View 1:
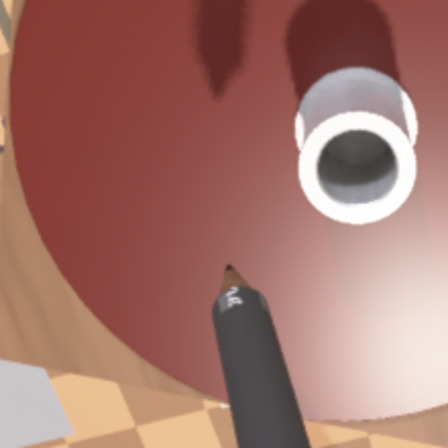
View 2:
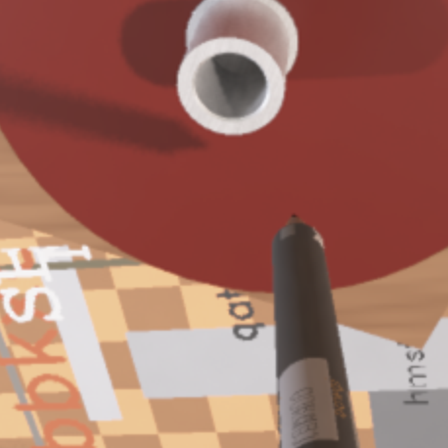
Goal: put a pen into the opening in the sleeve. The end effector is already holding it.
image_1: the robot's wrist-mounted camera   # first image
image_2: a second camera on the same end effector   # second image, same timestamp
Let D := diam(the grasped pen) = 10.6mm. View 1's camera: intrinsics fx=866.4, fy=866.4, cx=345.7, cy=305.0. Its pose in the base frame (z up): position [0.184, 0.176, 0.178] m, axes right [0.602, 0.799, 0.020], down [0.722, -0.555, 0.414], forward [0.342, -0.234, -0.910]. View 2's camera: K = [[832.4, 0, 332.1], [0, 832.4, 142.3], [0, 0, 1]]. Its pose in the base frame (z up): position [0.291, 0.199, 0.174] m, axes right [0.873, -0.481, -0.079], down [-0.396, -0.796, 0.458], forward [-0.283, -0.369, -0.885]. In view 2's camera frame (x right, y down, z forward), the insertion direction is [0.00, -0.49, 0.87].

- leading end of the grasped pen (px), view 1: (228, 266)
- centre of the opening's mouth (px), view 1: (357, 169)
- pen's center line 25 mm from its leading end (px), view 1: (245, 333)
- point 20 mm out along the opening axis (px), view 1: (358, 208)
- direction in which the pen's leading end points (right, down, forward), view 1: [-0.23, -0.52, 0.82]
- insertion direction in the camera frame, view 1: [0.00, -0.49, 0.87]
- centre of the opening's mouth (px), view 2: (230, 87)
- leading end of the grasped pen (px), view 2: (294, 216)
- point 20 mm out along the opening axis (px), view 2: (220, 130)
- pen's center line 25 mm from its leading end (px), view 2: (299, 262)
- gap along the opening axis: 8.7 mm
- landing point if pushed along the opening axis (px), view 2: (295, 195)
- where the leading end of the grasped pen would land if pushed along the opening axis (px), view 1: (233, 247)

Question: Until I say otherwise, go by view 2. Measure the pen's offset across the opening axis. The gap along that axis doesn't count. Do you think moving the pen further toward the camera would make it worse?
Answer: No

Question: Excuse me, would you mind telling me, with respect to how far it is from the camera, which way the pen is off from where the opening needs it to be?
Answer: Too far from the camera

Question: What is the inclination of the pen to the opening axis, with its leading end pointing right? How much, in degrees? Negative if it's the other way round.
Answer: -3

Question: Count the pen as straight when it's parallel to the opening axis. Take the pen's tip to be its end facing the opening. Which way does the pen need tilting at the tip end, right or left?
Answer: Right

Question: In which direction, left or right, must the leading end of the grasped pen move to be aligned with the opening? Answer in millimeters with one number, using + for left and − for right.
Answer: 18.1

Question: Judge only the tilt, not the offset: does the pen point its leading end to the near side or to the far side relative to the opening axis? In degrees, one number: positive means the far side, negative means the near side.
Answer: 14

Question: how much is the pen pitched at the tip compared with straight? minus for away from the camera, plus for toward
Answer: -14°
